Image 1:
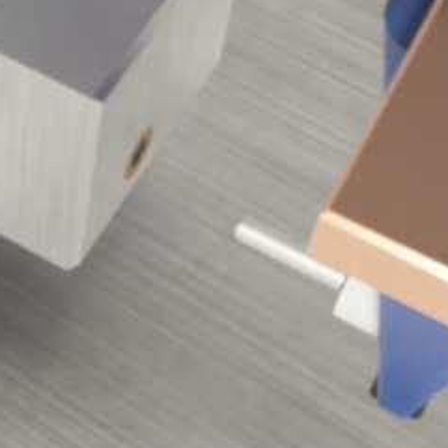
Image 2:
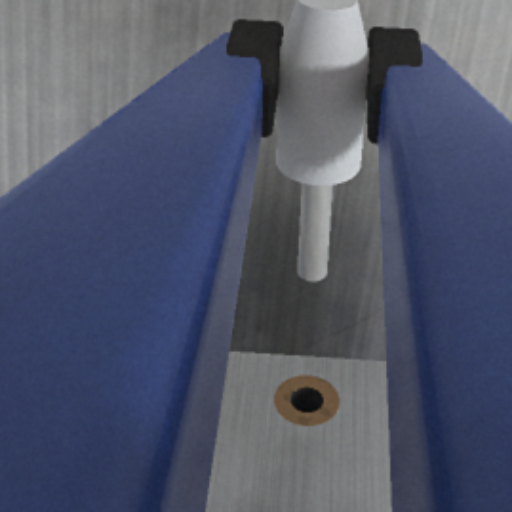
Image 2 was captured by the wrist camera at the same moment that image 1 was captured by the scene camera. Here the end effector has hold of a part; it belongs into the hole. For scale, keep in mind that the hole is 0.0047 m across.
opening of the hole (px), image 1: (138, 153)
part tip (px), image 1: (237, 224)
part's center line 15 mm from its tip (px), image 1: (329, 271)
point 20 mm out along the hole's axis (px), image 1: (259, 213)
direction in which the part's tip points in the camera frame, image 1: [-0.86, -0.39, 0.34]
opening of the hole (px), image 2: (306, 400)
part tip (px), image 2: (312, 275)
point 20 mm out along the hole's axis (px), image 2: (314, 284)
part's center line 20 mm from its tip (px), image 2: (319, 148)
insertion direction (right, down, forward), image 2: [-0.05, 0.90, 0.42]
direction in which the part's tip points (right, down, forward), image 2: [-0.05, 0.90, 0.42]
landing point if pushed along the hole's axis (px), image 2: (306, 371)
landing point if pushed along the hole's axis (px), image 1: (135, 173)
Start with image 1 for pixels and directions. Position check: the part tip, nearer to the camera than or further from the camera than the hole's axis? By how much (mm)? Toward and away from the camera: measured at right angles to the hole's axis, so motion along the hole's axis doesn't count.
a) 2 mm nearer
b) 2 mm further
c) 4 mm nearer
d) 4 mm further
d
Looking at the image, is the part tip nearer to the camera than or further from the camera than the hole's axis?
further
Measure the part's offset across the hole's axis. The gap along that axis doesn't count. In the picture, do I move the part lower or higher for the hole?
Move it higher in the picture.
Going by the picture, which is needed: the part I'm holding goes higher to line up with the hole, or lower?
higher
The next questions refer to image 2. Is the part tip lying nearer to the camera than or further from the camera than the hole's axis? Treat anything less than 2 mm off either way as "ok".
further
